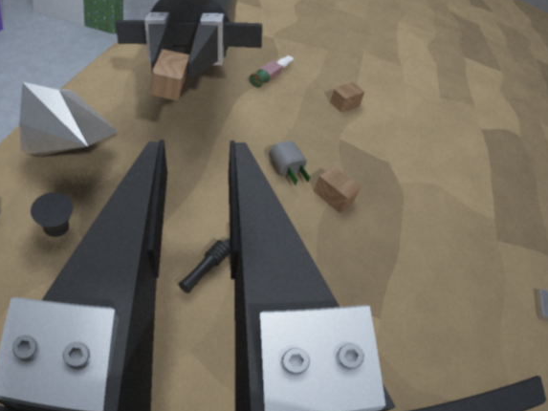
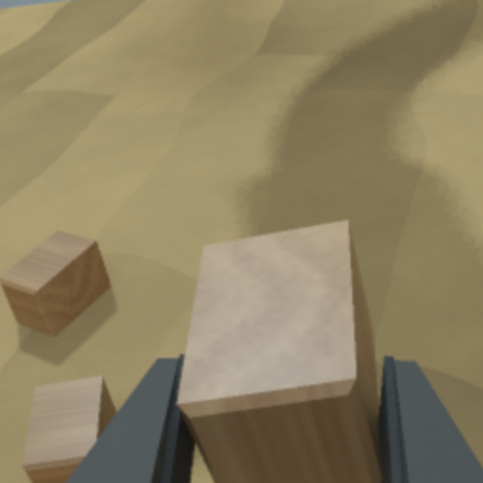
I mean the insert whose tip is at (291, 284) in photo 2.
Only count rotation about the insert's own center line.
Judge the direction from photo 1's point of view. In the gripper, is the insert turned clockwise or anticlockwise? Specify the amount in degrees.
Clockwise, 12°
